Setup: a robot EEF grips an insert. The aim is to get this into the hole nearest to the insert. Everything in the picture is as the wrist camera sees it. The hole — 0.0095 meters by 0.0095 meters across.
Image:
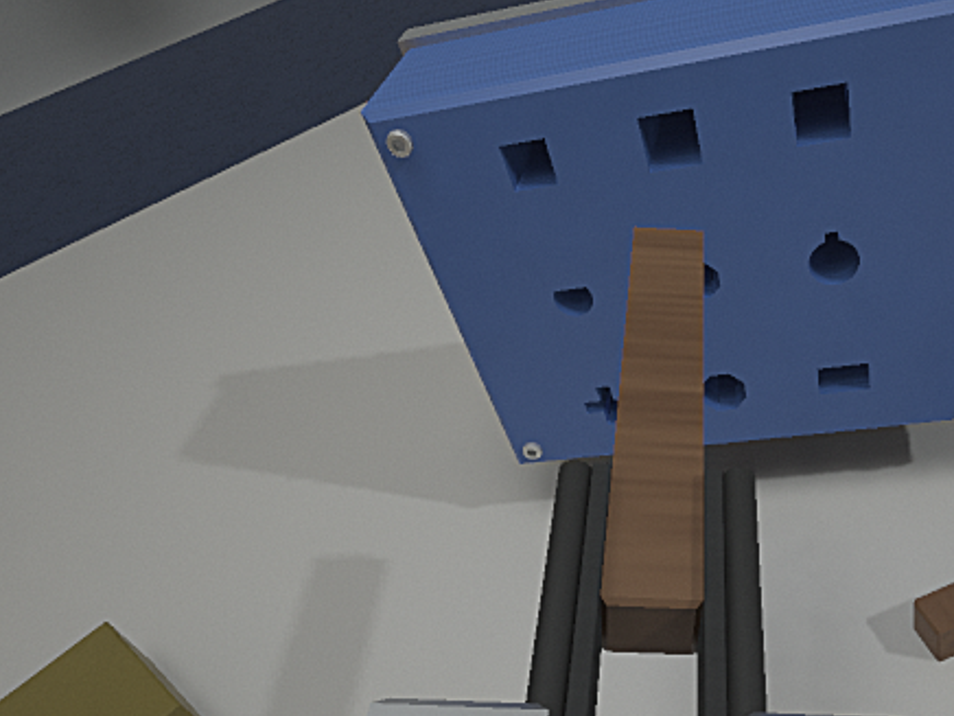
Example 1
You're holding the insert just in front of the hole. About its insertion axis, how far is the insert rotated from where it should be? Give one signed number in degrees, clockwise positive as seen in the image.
+15°

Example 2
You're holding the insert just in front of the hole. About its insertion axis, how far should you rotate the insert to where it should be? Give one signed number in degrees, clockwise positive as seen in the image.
-15°

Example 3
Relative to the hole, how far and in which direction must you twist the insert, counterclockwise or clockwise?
Twist it 15° counterclockwise.

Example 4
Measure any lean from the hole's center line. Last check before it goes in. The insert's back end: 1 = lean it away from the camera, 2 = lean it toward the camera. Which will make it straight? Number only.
2

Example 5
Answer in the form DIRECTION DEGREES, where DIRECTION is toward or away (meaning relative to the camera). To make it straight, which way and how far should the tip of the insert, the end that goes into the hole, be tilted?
away 3

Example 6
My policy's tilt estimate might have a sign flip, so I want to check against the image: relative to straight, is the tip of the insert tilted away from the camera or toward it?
The tip is tilted toward the camera.

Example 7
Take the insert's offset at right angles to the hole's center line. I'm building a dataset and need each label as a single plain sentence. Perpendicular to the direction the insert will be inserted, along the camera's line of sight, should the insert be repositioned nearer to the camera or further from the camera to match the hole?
It should be repositioned further from the camera.

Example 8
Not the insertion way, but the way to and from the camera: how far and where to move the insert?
1.2 mm farther from the camera

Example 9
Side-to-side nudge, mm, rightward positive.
-2.4 mm

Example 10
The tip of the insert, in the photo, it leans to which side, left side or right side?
left

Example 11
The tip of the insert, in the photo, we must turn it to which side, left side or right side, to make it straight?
right

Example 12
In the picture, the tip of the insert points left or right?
left
